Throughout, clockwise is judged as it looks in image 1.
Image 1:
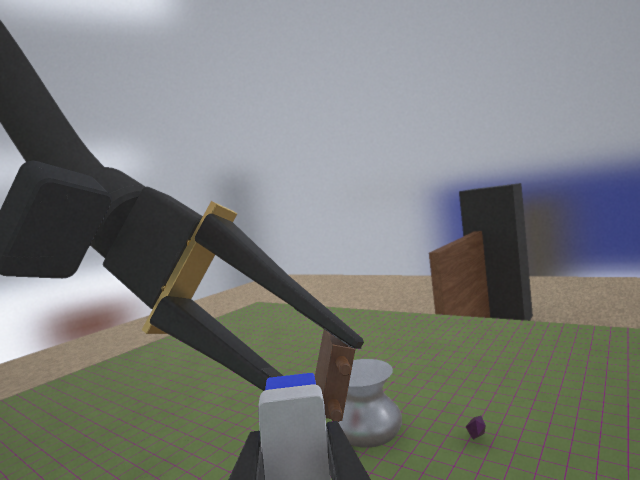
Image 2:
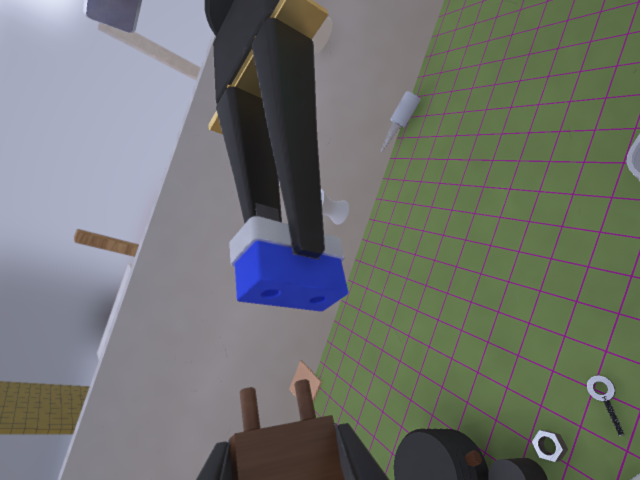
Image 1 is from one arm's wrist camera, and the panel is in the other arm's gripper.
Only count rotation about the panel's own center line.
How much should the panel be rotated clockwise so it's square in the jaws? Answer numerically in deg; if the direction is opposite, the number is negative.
+17
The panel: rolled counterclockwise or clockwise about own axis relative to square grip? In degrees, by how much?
Counterclockwise, 17°
